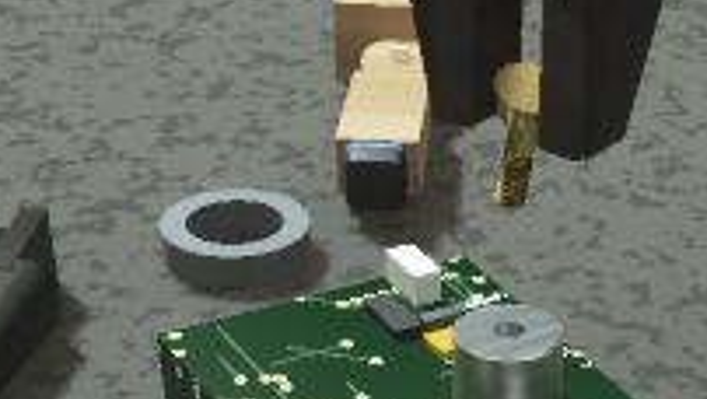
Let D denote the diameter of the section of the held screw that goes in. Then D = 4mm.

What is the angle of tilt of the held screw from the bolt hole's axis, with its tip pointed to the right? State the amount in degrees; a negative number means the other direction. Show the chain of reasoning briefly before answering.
Tip at (509, 200)
10 mm back along its center line: (521, 141)
If it were straight, that would be at (510, 128)
The difference has a component of 11.1 px to the right
At about 8.06 px/mm, that's 11.1 / 8.06 = 1.4 mm
Its back end leans asin(1.4 / 10) = 8° that way, so its tip points to the left
Final answer: -8

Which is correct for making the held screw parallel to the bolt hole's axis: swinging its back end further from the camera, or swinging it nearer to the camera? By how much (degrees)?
16° further
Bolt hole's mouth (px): (508, 329)
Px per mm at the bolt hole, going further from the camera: 3.8
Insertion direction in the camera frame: [-0.08, 0.82, 0.57]
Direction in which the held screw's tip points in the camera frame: [-0.24, 0.63, 0.74]
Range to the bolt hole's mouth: 24.6 cm
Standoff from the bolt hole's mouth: 19.3 mm
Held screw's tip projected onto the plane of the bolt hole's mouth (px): (508, 329)
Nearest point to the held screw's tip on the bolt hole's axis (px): (509, 200)
